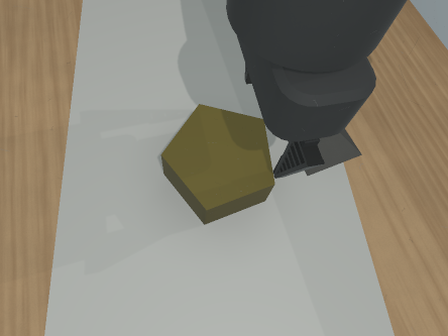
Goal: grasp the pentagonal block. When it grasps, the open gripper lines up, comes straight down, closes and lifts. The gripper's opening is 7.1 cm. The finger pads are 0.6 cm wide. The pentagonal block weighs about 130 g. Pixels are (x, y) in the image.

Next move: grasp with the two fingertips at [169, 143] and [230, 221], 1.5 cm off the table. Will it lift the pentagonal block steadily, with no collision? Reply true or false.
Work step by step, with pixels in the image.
Way in: clear.
The fingers overlap it by 2.2 cm from their tips.
Width at the pads: 5.7 cm
Once gripped, the pads press on it about 20° from head-on.
Weight: about 130 g
Center of mass: [219, 162], 1.9 cm horizontally from the middle of where it's gripped
The pads can hold that.
Answer: true
